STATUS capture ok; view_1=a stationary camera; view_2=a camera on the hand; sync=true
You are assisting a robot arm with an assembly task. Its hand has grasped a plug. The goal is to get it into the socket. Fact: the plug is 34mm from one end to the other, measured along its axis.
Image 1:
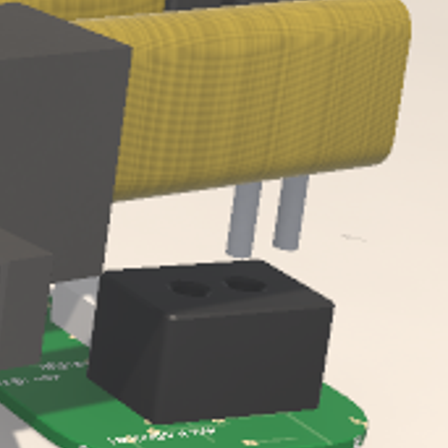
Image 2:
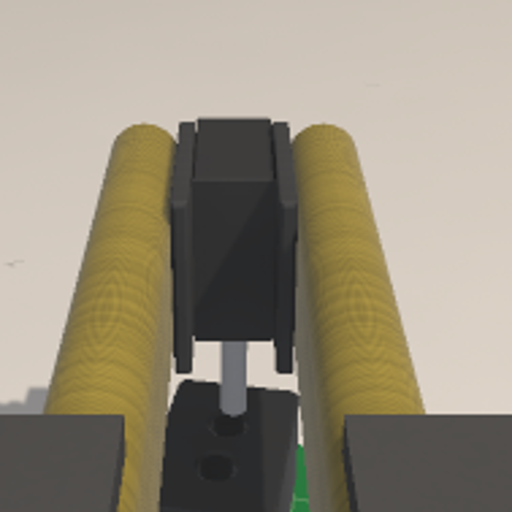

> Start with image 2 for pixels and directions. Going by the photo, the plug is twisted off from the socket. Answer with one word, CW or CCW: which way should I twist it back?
CW

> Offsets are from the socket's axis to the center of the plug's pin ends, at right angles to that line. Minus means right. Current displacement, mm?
-1.4 mm

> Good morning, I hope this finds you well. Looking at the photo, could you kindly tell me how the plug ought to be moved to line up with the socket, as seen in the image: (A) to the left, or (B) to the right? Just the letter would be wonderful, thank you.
A

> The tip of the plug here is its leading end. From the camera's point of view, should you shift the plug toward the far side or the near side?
The near side

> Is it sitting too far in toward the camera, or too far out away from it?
Too far out away from it
